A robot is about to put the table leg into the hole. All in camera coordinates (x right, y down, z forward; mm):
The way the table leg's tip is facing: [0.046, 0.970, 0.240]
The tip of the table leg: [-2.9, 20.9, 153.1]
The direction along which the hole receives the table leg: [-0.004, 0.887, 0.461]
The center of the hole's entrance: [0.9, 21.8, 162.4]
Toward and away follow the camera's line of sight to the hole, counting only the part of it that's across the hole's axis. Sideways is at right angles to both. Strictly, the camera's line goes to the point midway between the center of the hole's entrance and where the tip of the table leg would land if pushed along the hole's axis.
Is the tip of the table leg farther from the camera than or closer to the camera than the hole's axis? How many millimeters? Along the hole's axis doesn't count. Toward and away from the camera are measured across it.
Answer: Closer, 7.8 mm
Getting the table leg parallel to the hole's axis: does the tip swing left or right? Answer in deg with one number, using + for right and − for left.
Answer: -2.8
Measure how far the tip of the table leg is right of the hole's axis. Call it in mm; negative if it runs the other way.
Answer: -3.9
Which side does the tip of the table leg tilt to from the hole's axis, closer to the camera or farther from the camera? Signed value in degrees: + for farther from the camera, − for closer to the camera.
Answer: -13.6
